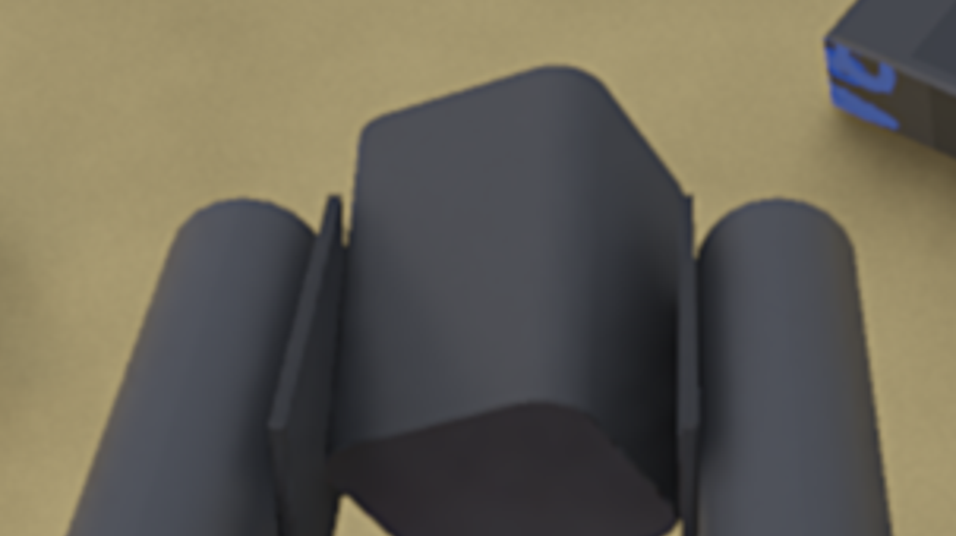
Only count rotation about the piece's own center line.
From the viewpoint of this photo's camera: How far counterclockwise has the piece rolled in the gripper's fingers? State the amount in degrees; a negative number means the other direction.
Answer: 26

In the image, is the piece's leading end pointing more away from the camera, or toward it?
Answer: away

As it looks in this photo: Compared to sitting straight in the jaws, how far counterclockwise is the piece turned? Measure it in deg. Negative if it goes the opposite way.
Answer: 26

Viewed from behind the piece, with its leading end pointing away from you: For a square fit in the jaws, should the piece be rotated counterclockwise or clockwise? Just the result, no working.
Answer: clockwise

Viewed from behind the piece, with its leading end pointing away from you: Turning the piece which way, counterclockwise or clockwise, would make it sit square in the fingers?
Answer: clockwise
